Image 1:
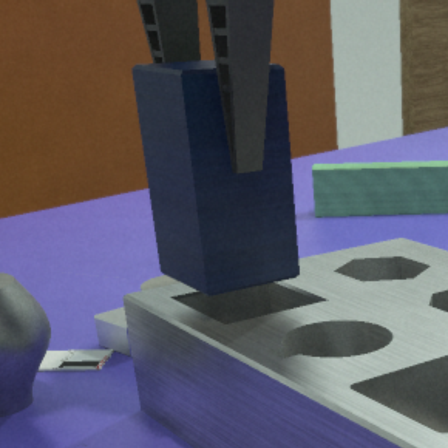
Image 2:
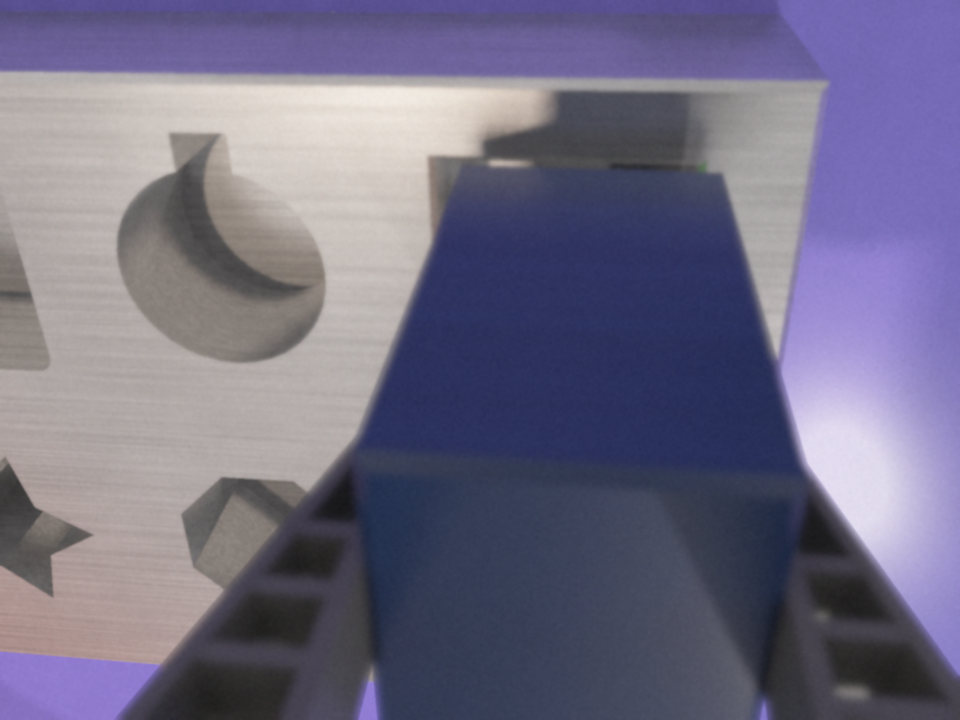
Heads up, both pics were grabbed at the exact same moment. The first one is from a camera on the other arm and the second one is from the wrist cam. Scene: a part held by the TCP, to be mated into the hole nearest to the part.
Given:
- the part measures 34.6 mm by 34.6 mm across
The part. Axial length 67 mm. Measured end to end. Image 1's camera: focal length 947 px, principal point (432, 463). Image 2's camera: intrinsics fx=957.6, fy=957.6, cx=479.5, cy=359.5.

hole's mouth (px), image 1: (248, 298)
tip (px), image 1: (230, 276)
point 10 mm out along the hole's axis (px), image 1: (245, 270)
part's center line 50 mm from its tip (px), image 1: (213, 122)
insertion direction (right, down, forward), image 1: [0.01, 0.89, 0.45]
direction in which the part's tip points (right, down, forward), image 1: [0.01, 0.89, 0.45]
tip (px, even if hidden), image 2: (584, 281)
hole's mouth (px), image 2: (561, 283)
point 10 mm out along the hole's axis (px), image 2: (558, 314)
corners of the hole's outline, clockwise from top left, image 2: (434, 161), (699, 167), (676, 392), (444, 381)
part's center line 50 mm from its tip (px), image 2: (573, 505)
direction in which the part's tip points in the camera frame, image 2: [0.12, -0.51, 0.85]
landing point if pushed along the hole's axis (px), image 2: (585, 258)
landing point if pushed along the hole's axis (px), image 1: (232, 298)

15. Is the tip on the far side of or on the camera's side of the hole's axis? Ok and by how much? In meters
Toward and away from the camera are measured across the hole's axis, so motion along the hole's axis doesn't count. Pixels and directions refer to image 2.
camera's side, 0.004 m

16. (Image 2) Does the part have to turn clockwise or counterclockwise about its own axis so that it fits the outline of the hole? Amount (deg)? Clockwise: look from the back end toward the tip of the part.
counterclockwise, 1°

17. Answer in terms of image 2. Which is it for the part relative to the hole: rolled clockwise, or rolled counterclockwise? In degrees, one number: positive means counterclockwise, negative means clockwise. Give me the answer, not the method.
-1
